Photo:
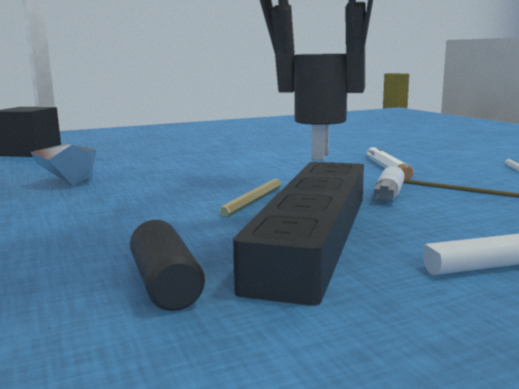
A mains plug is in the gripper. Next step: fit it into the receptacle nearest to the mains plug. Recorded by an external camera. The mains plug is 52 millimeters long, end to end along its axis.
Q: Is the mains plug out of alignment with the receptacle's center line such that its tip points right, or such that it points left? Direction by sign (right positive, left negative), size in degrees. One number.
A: +0.1
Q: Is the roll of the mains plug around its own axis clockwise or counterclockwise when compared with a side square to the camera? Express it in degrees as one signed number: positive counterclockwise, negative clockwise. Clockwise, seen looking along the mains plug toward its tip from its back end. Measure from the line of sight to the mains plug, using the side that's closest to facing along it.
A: -10.3
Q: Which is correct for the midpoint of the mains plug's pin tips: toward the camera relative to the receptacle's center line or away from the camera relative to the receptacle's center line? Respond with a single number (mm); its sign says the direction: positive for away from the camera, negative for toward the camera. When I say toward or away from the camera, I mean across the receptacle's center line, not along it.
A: 0
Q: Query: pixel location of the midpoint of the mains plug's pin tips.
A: (320, 157)
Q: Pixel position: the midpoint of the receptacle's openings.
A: (319, 183)
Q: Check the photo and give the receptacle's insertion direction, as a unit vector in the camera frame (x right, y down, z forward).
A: [0.01, 0.97, 0.26]
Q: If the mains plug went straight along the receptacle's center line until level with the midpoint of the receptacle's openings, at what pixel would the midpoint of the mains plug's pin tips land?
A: (319, 183)
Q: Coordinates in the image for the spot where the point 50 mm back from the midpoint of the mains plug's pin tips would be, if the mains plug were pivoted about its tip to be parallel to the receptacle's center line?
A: (321, 58)
